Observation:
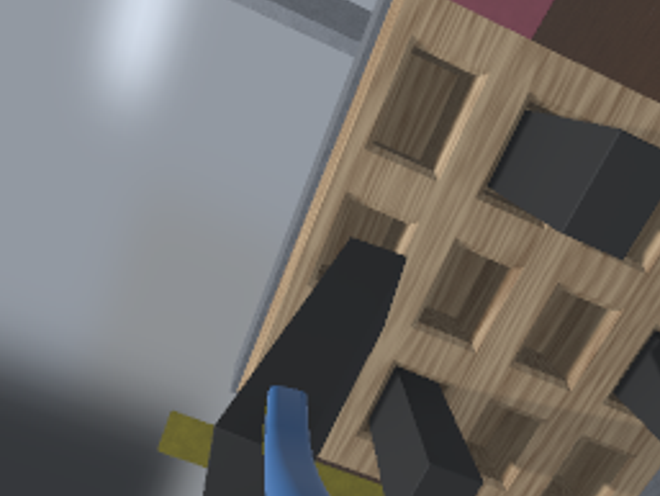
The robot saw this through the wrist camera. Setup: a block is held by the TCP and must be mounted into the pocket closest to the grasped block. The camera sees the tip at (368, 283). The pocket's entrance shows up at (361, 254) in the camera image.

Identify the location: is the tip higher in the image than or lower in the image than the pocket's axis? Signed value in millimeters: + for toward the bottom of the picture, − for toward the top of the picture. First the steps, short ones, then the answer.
Tip at (368, 283), pocket at (361, 254)
Gap along the axis ≈ 24.7 mm
Pushed straight in, it lands at (360, 261)
Its miss has a component of 6.8 px toward the bottom of the picture
Scale that way ≈ 3.38 px/mm
Offset = 6.8 / 3.38 = 2.0 mm
Final answer: 2.0

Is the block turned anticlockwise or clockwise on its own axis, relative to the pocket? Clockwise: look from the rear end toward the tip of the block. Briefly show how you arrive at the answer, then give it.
Across its tip, its midline runs from (341, 273) to (395, 292)
Matched to the pocket, that would run from (342, 269) to (394, 296)
So it's rolled about 8° anticlockwise
Final answer: anticlockwise

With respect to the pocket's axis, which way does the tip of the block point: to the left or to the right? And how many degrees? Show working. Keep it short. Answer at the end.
Tip at (368, 283)
50 mm back along its center line: (310, 378)
If it were straight, that would be at (390, 346)
The difference has a component of 76.3 px to the left
At about 4.64 px/mm, that's 76.3 / 4.64 = 16.4 mm
Its rear end leans asin(16.4 / 50) = 19° that way, so its tip points to the right
Final answer: right, 19 degrees

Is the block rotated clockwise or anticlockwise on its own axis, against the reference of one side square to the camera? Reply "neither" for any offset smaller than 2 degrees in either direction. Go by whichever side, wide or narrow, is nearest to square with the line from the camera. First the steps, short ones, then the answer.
Across its tip, its midline runs from (341, 273) to (395, 292)
Square to the camera, that would run from (343, 267) to (393, 298)
So it's rolled about 13° anticlockwise
Final answer: anticlockwise

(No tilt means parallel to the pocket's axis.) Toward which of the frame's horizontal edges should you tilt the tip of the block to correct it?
Toward the bottom edge

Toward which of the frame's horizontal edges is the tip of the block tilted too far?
Toward the top edge

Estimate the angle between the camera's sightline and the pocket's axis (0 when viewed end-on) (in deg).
14 degrees

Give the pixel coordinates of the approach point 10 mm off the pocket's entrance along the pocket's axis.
(364, 262)

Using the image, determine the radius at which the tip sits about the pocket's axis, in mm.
2.0 mm
